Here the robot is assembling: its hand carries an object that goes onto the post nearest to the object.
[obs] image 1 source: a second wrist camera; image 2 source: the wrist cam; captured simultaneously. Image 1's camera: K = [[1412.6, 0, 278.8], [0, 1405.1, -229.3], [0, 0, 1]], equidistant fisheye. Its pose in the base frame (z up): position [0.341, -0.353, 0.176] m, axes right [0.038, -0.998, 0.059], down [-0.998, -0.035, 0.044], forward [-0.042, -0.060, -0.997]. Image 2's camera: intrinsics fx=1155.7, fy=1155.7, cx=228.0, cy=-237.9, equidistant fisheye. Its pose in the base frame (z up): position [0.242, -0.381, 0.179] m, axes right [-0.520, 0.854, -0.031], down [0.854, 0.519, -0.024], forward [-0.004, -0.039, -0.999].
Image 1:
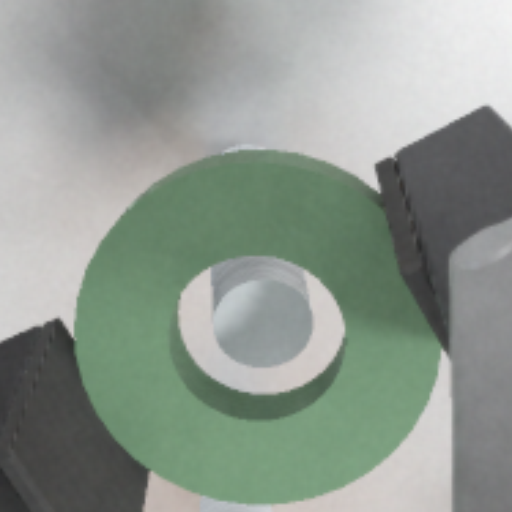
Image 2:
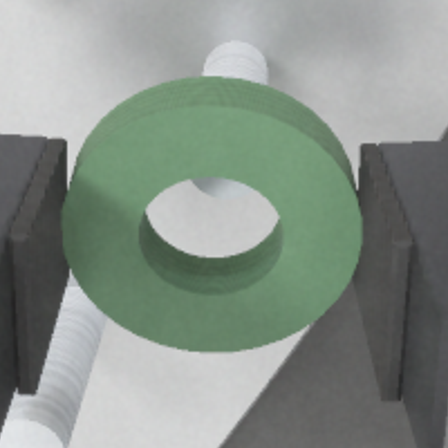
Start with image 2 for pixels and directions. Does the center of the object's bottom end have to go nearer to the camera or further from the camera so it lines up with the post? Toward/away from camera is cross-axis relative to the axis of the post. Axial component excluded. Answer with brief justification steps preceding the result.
Image 2: leading end at x=213, y=201, post at x=226, y=160
Image 1: leading end at x=262, y=316, post at x=263, y=324
Let g be the gap along the axis, d the offset away from image 2's camera, and s the offset to the right in image 2
s ≈ -1.0 mm
In image 2 it looks 4.9 mm out along the axis: 0.32 g + 0.95 d + 0.01 s = 4.9
In image 1 it looks -0.7 mm out along the axis: 0.43 g - 0.86 d + 0.27 s = -0.7
Solving: g = 5.6 mm, d = 3.3 mm
So: nearer
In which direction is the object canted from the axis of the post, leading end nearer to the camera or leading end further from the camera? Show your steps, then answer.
Leading end at x=213, y=201
10 mm back along its center line: x=210, y=249
If it were straight, that would be at x=208, y=234
The difference has a component of 16.0 px further from the camera
At about 8.51 px/mm, that's 16.0 / 8.51 = 1.9 mm
Its back end leans asin(1.9 / 10) = 11° that way, so its leading end points nearer to the camera
So: nearer
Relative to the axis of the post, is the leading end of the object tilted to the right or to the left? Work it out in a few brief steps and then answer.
Leading end at x=213, y=201
10 mm back along its center line: x=210, y=249
If it were straight, that would be at x=208, y=234
The difference has a component of 3.4 px to the right
At about 9.48 px/mm, that's 3.4 / 9.48 = 0.4 mm
Its back end leans asin(0.4 / 10) = 2° that way, so its leading end points to the left
So: left
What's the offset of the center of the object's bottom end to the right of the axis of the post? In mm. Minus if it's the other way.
-1.0
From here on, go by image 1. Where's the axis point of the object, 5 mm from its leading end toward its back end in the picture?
x=258, y=331
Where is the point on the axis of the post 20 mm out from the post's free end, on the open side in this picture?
x=274, y=420
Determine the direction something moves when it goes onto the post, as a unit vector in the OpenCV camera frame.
[-0.06, -0.04, 1.00]
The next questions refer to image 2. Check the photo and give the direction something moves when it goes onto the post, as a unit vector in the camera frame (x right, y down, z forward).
[0.03, 0.02, 1.00]
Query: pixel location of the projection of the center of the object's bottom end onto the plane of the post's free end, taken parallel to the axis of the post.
x=215, y=185
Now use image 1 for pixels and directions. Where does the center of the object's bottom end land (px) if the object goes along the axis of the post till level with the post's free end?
x=259, y=293
